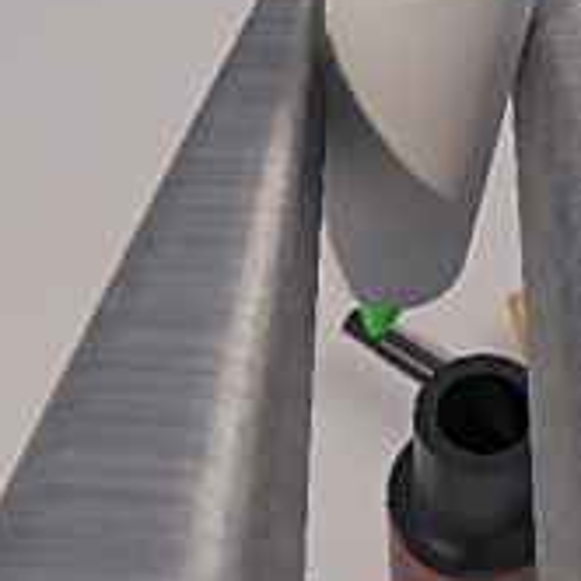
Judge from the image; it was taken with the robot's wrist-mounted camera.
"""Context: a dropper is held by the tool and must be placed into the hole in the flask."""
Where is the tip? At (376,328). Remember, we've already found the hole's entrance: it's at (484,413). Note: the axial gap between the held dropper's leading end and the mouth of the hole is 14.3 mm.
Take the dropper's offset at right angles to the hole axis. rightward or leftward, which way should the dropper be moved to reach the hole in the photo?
rightward

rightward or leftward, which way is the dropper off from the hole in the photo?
leftward
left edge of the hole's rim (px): (436,412)

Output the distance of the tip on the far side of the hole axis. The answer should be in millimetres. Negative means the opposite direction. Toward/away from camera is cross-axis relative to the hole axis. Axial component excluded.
3.4

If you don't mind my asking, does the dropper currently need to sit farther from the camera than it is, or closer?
closer
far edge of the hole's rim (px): (483,372)

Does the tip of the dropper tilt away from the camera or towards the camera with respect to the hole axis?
away

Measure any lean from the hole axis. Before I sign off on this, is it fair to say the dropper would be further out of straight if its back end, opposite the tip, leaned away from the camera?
No
